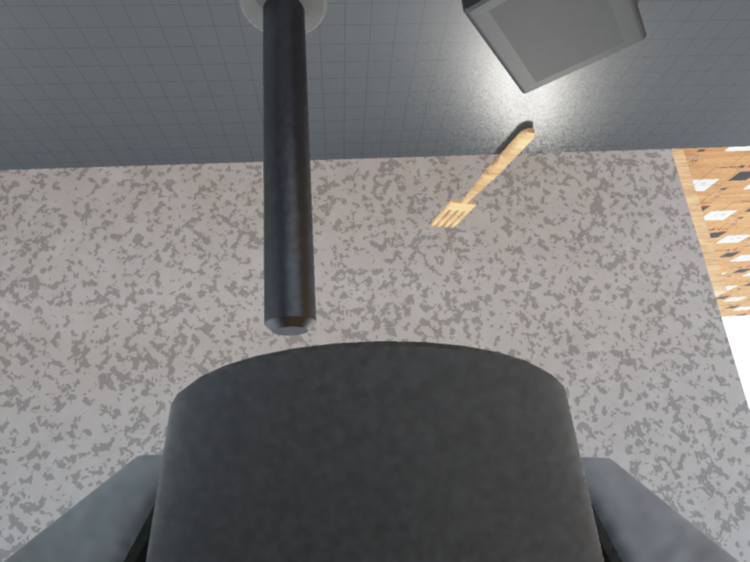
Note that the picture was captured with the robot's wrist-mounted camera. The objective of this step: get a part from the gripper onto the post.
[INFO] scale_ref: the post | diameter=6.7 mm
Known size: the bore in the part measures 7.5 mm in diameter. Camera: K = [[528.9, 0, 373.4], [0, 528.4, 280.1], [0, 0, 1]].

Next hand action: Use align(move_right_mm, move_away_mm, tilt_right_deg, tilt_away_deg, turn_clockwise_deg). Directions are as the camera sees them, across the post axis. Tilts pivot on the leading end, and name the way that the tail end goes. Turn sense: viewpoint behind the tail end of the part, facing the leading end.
align(-9.4, 1.1, 3, 10, 0)
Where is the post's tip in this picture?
(290, 331)
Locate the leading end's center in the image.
(370, 413)
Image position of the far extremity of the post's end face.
(291, 335)
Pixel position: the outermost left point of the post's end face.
(272, 332)
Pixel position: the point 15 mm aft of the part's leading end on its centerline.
(374, 552)
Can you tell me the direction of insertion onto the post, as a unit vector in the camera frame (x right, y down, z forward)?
[-0.07, -0.94, 0.33]
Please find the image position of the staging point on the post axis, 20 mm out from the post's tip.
(294, 498)
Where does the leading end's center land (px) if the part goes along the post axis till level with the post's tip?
(364, 325)
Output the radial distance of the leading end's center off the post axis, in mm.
9.5 mm
